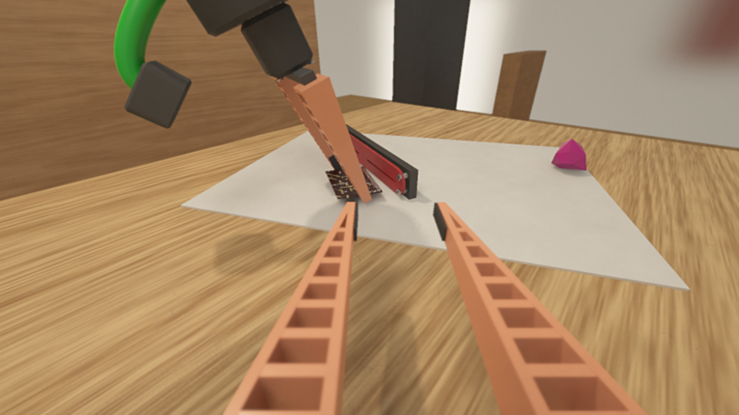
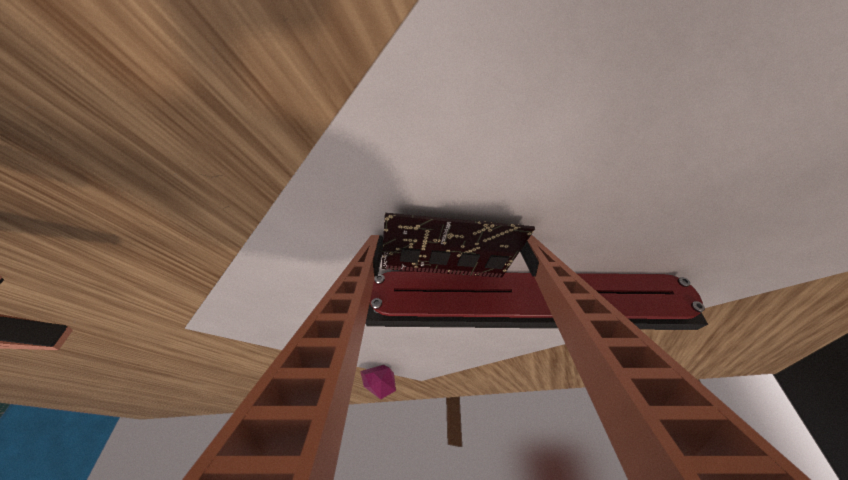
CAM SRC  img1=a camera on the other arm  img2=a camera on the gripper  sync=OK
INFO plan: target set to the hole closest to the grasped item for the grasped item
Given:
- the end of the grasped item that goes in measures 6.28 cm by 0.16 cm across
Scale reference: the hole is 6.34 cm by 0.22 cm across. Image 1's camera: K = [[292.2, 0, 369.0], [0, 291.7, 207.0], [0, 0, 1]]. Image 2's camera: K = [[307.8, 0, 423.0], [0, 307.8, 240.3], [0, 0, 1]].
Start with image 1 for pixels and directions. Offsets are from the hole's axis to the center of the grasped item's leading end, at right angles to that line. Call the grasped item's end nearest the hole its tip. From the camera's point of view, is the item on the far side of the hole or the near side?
The near side

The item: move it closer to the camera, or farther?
Farther

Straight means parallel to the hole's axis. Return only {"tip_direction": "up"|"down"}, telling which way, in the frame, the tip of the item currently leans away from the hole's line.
{"tip_direction": "down"}

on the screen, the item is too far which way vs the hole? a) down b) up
a

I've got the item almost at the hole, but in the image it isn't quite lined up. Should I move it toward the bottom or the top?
top

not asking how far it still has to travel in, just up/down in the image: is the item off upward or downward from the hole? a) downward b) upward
a

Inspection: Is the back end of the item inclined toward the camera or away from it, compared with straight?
The back end is inclined 7° away from the camera.
